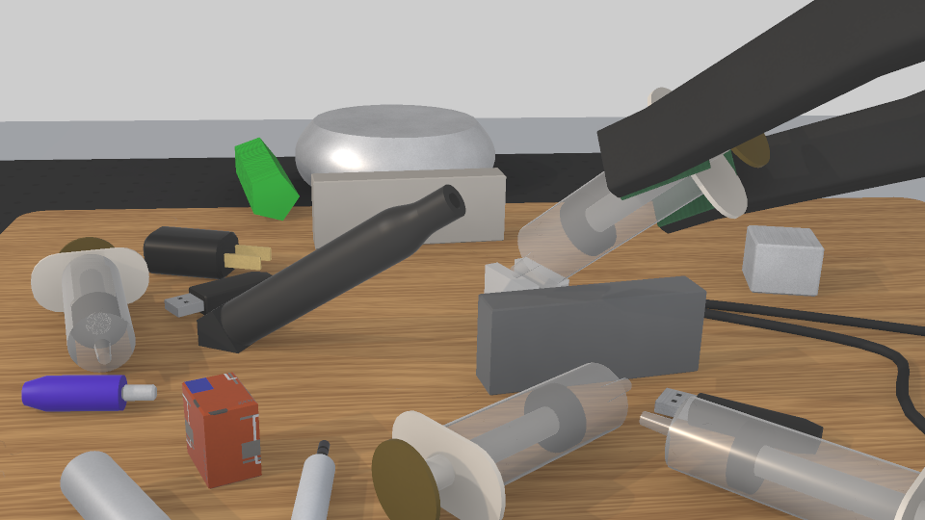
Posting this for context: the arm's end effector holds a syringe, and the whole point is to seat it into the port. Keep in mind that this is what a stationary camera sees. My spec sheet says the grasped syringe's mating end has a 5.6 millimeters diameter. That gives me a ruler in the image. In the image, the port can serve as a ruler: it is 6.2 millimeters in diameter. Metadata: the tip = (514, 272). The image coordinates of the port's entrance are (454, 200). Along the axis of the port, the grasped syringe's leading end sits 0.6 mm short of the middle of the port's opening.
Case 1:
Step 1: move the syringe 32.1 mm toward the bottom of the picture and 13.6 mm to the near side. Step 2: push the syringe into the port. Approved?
No. That move goes the wrong way. Tilt the syringe's back end 6° toward the bottom of the picture and 10° to the far side, pivoting on its tip. Shift the syringe 32.1 mm toward the top of the picture and 13.6 mm to the near side. Then guide it straight in.

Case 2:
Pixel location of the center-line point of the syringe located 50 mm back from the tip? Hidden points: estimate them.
(619, 203)

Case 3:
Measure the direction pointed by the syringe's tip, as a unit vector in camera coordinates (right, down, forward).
[-0.65, 0.45, 0.61]

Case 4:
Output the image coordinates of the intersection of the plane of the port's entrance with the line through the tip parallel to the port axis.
(513, 273)

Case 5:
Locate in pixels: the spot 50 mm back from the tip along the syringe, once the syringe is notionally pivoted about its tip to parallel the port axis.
(635, 210)
